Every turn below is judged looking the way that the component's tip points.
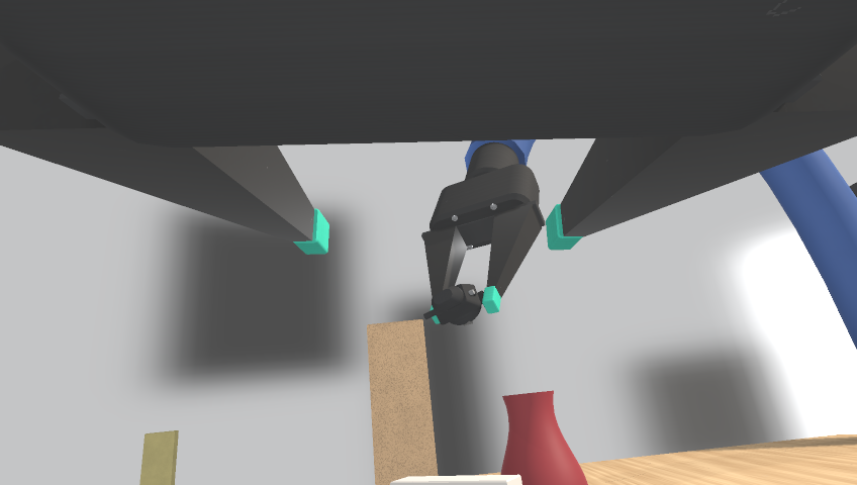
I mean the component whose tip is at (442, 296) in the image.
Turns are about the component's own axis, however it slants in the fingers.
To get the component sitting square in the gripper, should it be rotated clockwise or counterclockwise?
Counterclockwise

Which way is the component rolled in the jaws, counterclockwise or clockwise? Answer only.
Clockwise
